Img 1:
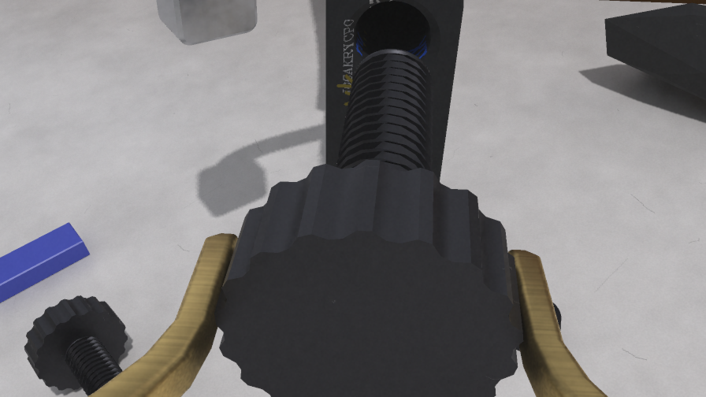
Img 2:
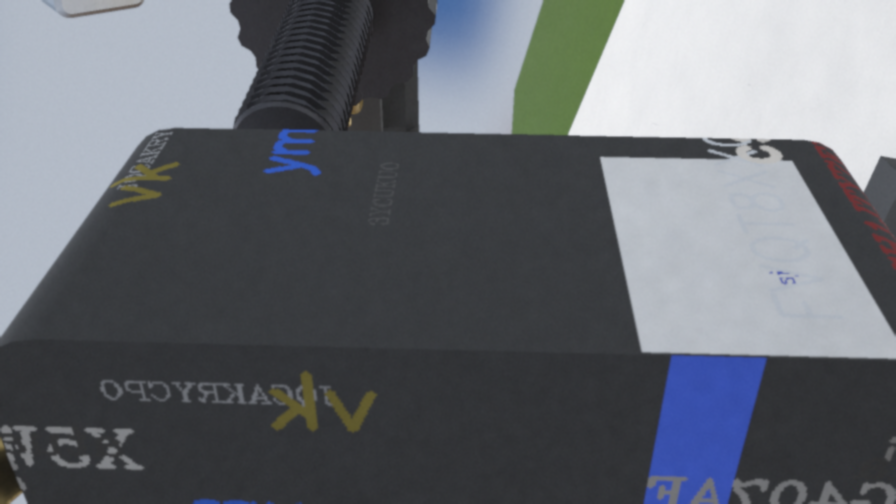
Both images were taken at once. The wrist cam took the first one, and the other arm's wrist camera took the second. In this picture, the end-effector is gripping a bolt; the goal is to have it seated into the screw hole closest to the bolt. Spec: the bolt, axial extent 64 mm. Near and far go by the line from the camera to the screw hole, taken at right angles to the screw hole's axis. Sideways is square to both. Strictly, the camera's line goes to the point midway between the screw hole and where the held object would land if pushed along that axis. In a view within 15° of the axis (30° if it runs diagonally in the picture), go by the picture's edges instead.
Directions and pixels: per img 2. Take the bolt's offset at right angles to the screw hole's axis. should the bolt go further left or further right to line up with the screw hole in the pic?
further right
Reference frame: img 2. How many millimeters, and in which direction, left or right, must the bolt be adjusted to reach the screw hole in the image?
2 mm, right
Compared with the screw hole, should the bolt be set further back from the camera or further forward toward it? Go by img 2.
Further forward
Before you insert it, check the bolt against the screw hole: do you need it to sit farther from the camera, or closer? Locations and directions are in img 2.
Closer
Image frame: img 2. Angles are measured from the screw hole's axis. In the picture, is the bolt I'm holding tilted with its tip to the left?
No
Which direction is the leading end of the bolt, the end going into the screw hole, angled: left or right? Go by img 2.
right
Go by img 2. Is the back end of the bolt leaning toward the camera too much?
Yes
